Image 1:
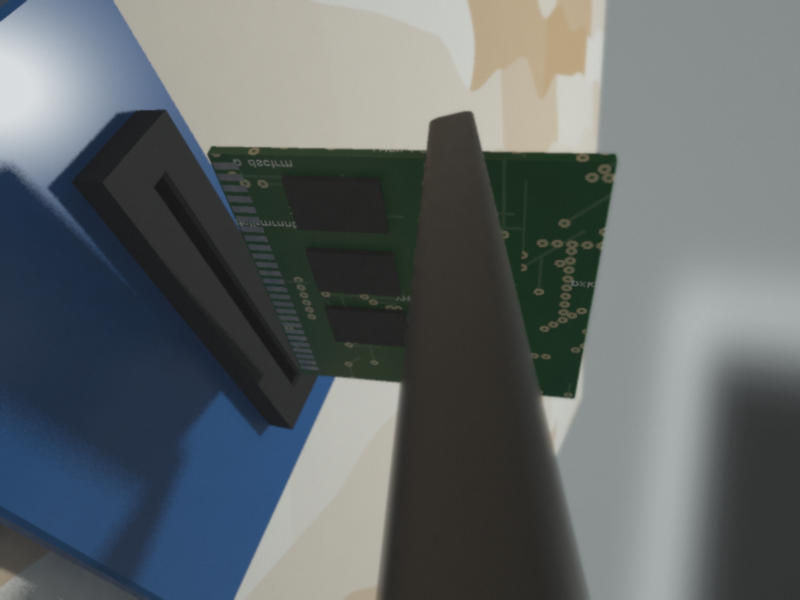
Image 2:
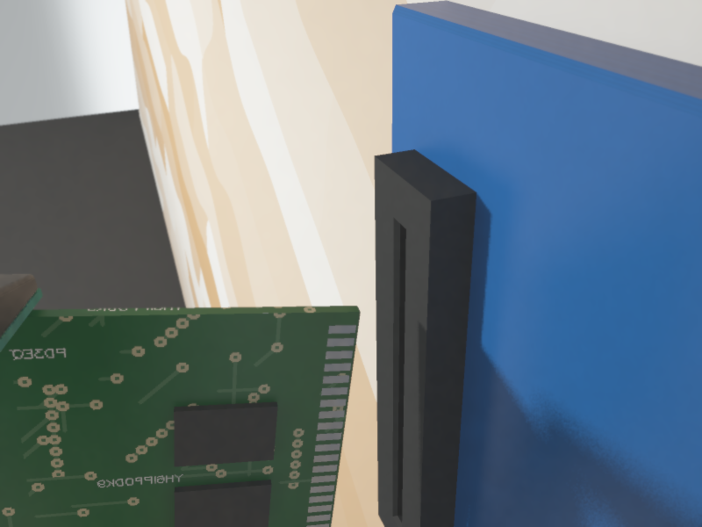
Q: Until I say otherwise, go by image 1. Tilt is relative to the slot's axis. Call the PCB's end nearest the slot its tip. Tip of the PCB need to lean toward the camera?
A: No

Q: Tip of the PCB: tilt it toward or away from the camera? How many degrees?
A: Away, 12.1°

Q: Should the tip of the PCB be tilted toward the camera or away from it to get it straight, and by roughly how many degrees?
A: Away from the camera, 12.1°

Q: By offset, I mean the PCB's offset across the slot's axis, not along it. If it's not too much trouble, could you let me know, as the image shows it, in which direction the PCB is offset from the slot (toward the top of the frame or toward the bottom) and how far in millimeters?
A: Toward the top of the frame, 3 mm

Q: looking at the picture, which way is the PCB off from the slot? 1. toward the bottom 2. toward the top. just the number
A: 2

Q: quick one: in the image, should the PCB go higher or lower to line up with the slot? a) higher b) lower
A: b

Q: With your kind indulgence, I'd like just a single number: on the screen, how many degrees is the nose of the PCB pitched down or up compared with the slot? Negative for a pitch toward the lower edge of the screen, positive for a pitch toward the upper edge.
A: -2.2°

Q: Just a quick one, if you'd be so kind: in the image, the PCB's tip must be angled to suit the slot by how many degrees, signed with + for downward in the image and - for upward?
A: -2.2°

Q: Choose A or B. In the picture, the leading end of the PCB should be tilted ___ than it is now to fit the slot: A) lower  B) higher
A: B

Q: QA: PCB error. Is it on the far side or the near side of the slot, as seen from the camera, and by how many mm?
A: Near side, 8 mm

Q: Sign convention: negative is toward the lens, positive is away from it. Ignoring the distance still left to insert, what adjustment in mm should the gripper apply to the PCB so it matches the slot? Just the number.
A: 8

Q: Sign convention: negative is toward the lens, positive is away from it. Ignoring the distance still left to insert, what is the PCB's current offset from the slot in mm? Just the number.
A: -8
